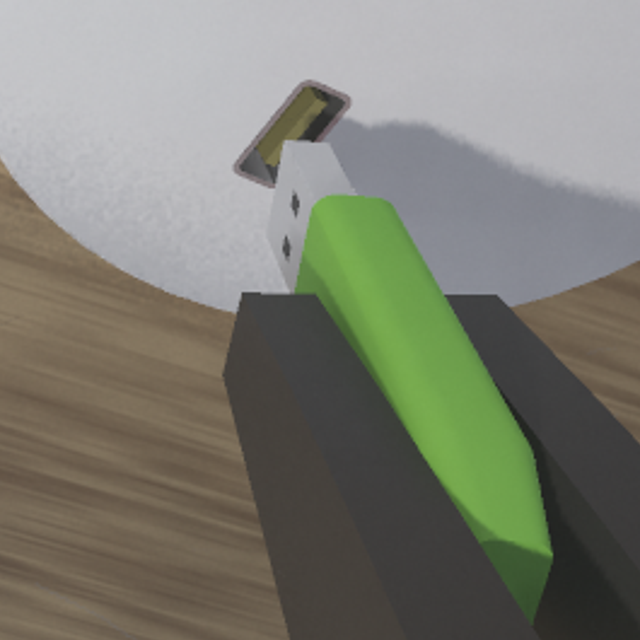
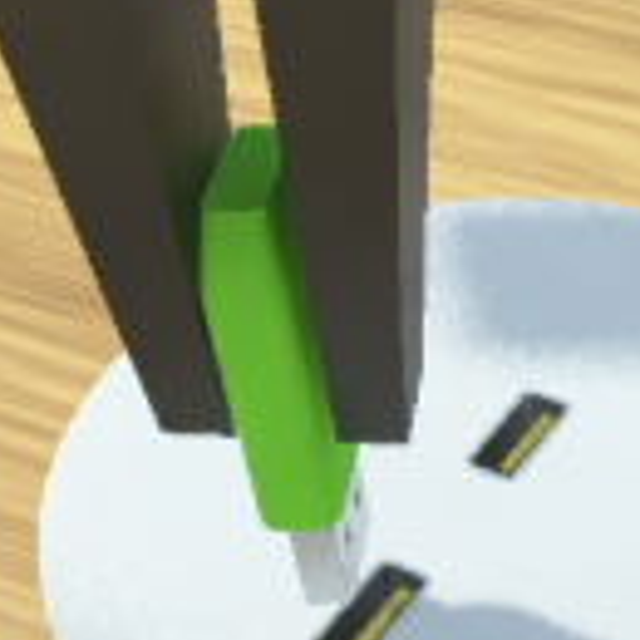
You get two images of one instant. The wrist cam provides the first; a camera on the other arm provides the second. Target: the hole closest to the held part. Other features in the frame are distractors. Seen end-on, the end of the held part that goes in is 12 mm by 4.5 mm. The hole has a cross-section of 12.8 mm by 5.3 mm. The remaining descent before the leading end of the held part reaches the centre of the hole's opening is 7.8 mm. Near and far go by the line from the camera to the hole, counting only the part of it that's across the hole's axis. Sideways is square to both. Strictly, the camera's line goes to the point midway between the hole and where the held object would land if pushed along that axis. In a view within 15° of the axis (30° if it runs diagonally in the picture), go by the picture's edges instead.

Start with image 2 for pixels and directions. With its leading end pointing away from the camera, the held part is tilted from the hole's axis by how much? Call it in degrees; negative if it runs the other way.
-5
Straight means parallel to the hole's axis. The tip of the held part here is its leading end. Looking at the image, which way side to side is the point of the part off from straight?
Right
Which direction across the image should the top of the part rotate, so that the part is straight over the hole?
Right
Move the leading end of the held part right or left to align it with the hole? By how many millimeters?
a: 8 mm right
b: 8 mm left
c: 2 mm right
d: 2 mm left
c
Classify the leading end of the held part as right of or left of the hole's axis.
Left
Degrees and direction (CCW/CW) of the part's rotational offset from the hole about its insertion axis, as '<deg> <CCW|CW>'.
25 CCW
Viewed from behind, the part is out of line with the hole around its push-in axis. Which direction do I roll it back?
Clockwise
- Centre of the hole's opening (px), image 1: (291, 135)
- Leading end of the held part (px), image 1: (296, 189)
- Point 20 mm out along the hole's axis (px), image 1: (372, 281)
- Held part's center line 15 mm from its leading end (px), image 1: (348, 299)
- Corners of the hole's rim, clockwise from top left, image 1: (306, 83), (347, 101), (277, 185), (236, 168)
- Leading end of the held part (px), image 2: (339, 561)
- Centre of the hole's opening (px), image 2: (371, 613)
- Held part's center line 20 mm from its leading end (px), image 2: (301, 397)
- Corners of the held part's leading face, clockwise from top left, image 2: (327, 519), (372, 518), (352, 605), (305, 606)
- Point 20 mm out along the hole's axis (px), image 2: (351, 468)
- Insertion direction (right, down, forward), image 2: [0.03, 0.72, 0.69]
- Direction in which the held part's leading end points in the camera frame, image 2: [0.10, 0.76, 0.64]
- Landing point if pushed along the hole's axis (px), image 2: (347, 615)
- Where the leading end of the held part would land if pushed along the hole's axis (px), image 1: (269, 137)
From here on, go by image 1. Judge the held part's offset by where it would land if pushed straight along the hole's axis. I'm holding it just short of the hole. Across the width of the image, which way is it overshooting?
To the left.
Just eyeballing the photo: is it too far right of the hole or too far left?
It's too far left.
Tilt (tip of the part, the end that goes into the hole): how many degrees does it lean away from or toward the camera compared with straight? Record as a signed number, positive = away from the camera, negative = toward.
5°
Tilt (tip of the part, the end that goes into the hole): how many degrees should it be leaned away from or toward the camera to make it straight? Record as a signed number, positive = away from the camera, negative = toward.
-5°
